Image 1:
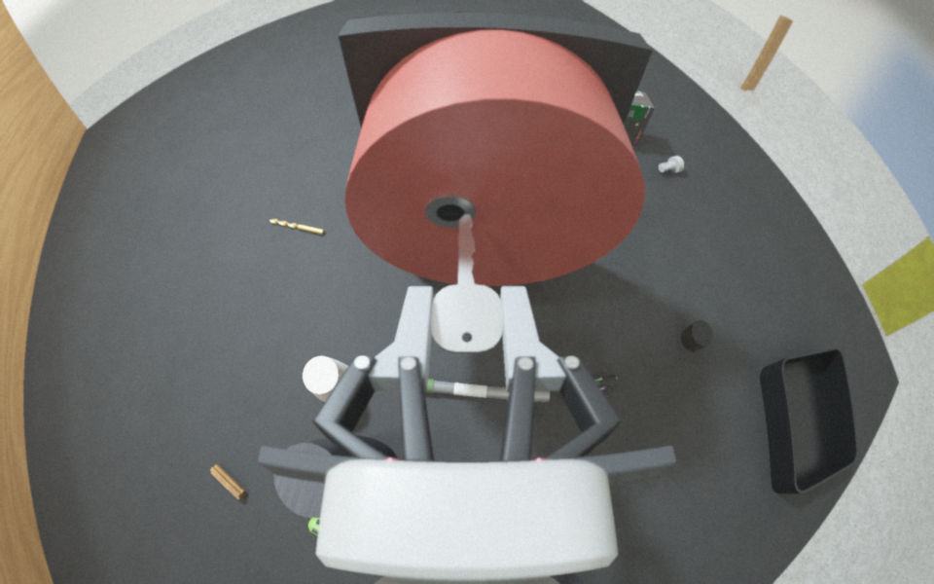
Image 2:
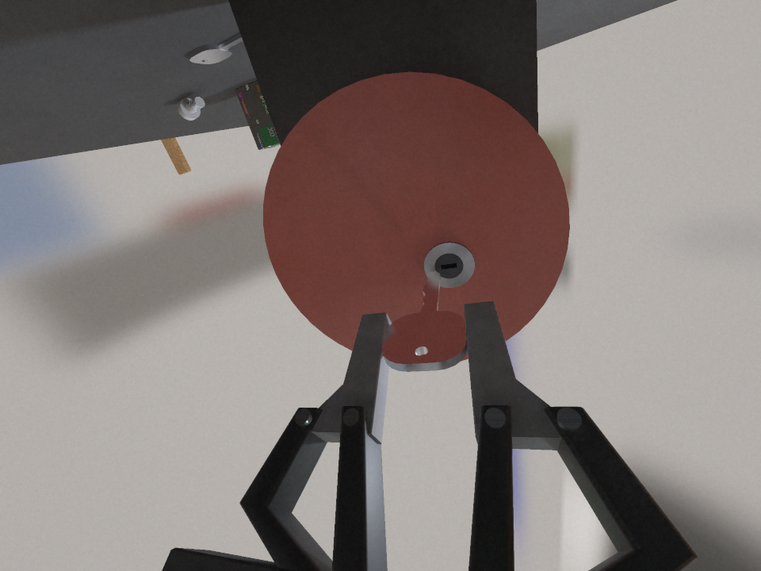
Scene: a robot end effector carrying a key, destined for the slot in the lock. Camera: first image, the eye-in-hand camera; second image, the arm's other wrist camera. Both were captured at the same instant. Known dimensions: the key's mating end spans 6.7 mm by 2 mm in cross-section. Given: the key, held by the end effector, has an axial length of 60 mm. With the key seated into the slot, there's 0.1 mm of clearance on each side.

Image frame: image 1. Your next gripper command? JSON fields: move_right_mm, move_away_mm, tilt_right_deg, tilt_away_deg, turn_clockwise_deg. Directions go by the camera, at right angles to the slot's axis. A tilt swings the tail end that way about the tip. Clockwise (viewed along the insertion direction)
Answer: {"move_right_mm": -7.2, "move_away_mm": 1.5, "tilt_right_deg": 0, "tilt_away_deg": 0, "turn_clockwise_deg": 1}
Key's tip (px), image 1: (466, 215)
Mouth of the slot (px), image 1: (450, 213)
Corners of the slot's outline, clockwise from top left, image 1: (442, 211), (458, 211), (458, 214), (442, 214)
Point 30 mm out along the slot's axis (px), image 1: (448, 273)
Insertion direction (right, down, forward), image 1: [0.00, -0.91, 0.41]
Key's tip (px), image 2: (433, 273)
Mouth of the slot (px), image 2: (448, 266)
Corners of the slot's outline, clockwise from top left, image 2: (440, 265), (456, 262), (457, 267), (441, 269)
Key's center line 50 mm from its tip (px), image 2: (423, 344)
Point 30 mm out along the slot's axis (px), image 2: (447, 300)
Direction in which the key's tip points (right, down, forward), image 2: [0.21, -0.48, 0.85]
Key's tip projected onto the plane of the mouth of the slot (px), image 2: (433, 271)
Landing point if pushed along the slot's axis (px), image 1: (466, 211)
